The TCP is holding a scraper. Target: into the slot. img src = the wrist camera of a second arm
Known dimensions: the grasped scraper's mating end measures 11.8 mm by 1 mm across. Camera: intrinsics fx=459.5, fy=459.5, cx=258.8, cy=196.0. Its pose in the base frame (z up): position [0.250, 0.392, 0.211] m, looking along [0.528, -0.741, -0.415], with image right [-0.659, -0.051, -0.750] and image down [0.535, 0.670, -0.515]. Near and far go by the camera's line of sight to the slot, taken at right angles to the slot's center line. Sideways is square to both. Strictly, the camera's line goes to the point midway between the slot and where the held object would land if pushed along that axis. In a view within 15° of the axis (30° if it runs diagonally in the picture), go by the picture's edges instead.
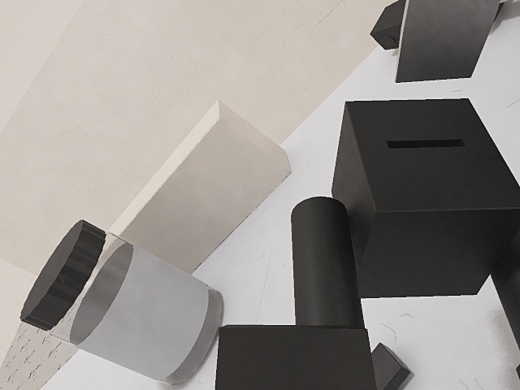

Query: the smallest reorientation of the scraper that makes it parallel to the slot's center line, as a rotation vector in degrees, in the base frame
[0, -2, 0]

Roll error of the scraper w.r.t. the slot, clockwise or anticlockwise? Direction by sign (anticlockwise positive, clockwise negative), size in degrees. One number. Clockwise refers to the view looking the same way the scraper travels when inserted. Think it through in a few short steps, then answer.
Across its tip, its midline runs from [395, 82] to [470, 76]
Matched to the slot, that would run from [394, 81] to [470, 77]
So it's rolled about 1° anticlockwise
=> +1

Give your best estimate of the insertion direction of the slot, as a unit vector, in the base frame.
[0.75, -0.09, -0.66]

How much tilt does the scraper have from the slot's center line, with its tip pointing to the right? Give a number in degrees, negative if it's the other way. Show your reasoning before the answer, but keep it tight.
Tip at [432, 79]
10 mm back along its center line: [450, 12]
If it were straight, that would be at [453, 12]
The difference has a component of 3.2 px to the left
At about 8.07 px/mm, that's 3.2 / 8.07 = 0.4 mm
Its back end leans asin(0.4 / 10) = 2° that way, so its tip points to the right
=> +2

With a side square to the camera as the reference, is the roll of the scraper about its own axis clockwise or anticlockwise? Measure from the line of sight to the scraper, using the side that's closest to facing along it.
Anticlockwise
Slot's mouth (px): [425, 143]
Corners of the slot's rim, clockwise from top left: [386, 141], [461, 139], [465, 146], [388, 148]
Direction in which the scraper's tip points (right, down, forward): [0.05, 0.68, 0.73]
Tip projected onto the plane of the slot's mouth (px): [412, 143]
